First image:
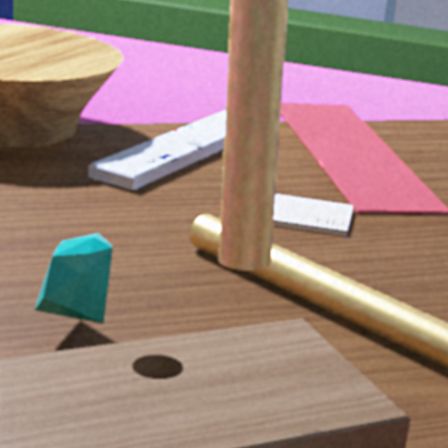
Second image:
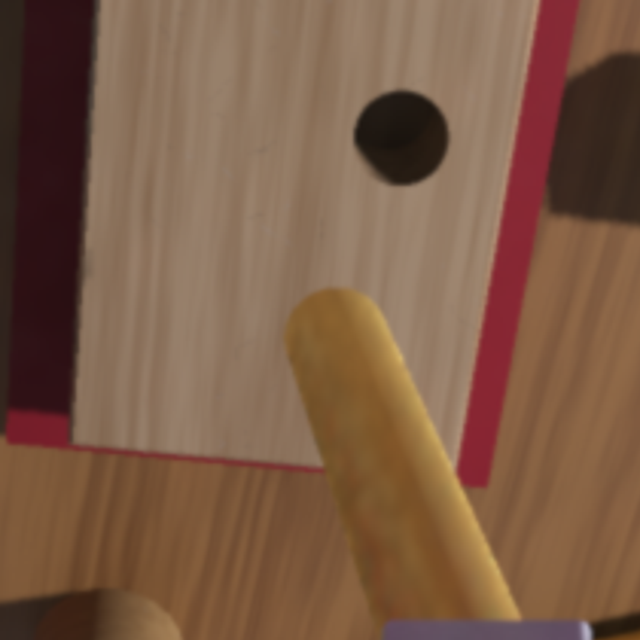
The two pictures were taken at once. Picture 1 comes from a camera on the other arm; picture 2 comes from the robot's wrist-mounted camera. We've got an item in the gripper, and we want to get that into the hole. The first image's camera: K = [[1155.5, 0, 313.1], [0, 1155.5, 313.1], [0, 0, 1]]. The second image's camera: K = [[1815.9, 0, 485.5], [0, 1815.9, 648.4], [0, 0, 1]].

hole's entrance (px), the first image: x=157, y=366
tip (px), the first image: x=244, y=261
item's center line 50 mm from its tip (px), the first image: x=258, y=9
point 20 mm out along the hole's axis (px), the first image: x=163, y=281
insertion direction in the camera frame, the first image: [-0.11, 0.90, 0.43]
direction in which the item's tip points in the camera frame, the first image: [-0.07, 0.92, 0.37]
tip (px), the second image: x=335, y=336
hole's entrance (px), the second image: x=401, y=138
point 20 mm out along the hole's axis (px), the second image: x=421, y=192
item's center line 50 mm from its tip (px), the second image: x=424, y=566
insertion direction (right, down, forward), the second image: [-0.14, -0.52, 0.84]
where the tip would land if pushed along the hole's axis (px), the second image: x=318, y=252
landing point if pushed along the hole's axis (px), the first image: x=234, y=374
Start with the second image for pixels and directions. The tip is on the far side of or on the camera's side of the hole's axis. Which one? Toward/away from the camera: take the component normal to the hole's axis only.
far side
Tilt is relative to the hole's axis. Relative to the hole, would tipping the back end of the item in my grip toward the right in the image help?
No
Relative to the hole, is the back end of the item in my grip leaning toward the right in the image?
Yes
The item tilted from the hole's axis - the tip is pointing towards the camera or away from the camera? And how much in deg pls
towards, 1°
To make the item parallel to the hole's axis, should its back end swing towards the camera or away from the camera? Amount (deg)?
towards, 1°
